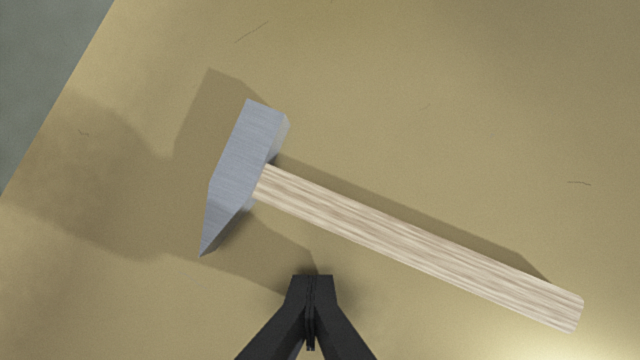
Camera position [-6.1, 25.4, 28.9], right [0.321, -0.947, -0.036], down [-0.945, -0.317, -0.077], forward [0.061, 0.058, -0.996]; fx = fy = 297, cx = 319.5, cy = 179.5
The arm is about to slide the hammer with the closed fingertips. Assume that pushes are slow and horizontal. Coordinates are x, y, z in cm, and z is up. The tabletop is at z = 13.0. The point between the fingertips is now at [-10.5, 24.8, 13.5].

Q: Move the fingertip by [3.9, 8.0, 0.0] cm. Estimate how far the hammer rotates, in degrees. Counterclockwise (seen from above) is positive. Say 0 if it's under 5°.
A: -52

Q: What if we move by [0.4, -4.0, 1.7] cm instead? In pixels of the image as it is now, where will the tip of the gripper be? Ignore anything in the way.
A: [399, 322]
